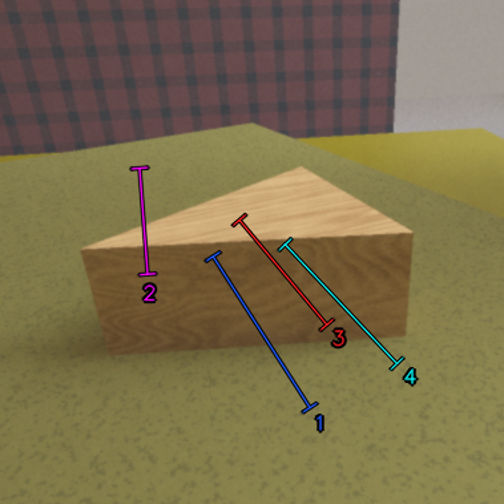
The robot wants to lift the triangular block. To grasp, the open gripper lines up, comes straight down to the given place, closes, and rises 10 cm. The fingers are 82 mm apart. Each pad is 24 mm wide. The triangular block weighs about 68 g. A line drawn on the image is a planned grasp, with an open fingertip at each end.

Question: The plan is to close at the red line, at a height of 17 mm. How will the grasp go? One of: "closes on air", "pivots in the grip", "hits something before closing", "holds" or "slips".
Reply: holds
